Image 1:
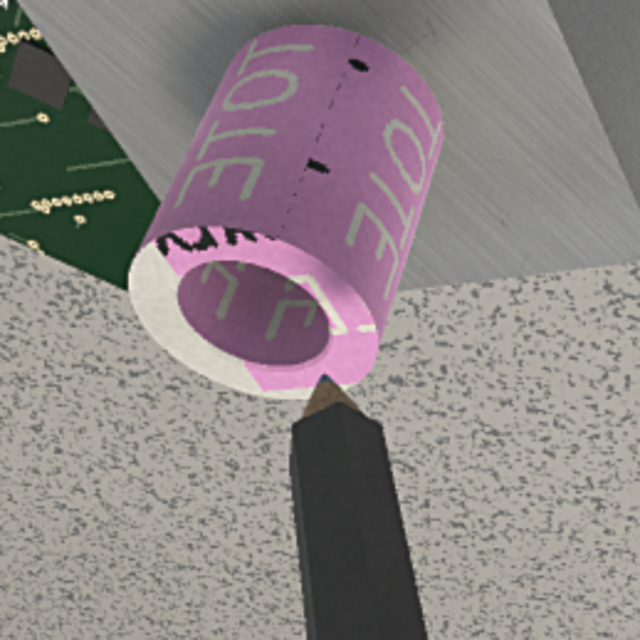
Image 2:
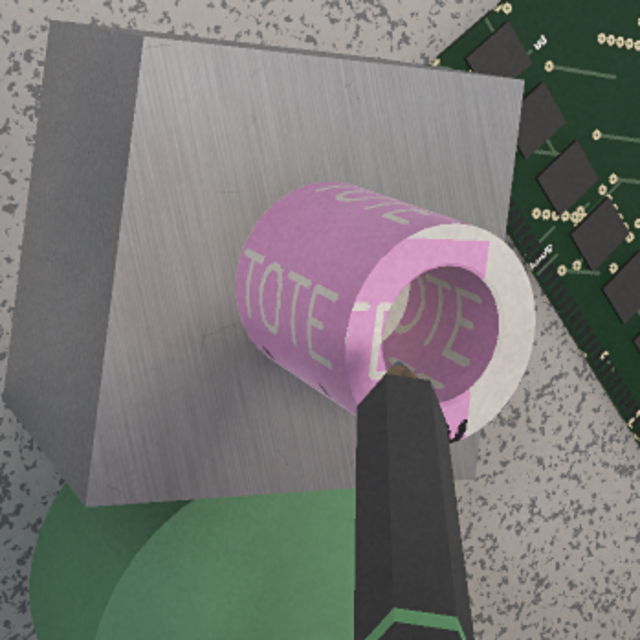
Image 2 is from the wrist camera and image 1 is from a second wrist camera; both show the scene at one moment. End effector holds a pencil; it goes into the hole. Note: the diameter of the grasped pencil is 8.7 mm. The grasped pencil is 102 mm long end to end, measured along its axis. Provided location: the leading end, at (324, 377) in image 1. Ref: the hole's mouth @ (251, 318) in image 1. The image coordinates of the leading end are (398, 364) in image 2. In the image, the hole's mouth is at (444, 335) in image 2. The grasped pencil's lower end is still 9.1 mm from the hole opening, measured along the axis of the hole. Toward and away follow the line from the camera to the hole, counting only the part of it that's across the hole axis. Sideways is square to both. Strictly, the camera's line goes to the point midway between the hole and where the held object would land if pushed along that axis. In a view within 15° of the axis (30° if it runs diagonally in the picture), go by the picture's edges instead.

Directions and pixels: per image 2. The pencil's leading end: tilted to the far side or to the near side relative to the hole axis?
Far side

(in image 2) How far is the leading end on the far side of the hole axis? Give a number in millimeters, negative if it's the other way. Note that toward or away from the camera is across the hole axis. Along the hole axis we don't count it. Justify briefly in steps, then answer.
Image 2: leading end at (398, 364), hole at (444, 335)
Image 1: leading end at (324, 377), hole at (251, 318)
Let g be the gap along the axis, d the offset away from image 2's camera, and s the offset downward in image 2
s ≈ 5.0 mm
In image 2 it looks -3.0 mm out along the axis: 0.59 g + 0.8 d - 0.02 s = -3.0
In image 1 it looks 8.1 mm across the axis (right is positive): -0.94 d - 0.33 s = 8.1
Solving: g = 9.1 mm, d = -10.4 mm
Answer: -10.4

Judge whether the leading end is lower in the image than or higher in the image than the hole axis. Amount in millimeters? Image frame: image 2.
5.0 mm lower

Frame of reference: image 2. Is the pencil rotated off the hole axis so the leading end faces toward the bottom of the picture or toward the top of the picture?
Up
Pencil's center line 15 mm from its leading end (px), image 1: (340, 477)
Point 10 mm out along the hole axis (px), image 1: (219, 399)
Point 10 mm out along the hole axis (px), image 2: (494, 360)
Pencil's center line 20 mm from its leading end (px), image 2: (404, 463)
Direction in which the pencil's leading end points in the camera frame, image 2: [0.01, -0.18, 0.98]
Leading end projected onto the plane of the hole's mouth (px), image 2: (356, 341)
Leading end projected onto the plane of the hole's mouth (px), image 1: (350, 302)

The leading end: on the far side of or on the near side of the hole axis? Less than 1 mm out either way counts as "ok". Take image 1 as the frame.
Near side

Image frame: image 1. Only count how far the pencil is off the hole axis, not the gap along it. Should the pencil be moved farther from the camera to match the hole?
Yes

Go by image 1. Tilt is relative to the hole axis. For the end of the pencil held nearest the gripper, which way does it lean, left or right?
right
